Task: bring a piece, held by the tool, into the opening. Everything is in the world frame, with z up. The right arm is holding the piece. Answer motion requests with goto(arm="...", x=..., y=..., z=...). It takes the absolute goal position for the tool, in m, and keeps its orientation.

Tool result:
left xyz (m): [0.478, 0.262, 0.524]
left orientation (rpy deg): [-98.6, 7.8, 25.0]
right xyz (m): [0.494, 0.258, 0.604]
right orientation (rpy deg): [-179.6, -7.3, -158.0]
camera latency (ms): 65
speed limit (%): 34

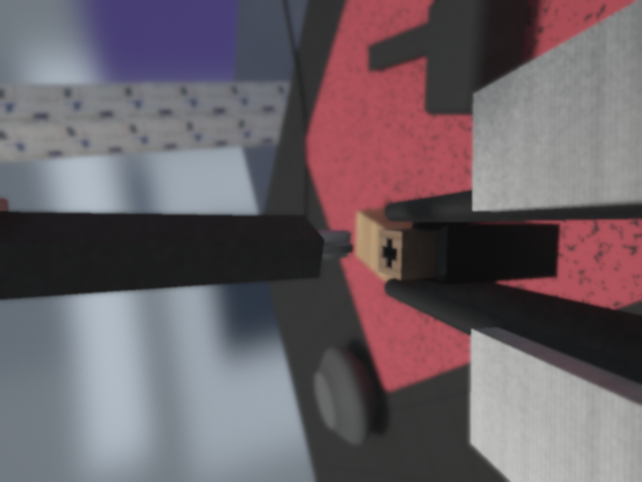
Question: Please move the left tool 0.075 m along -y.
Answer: goto(arm="left", x=0.478, y=0.187, z=0.524)
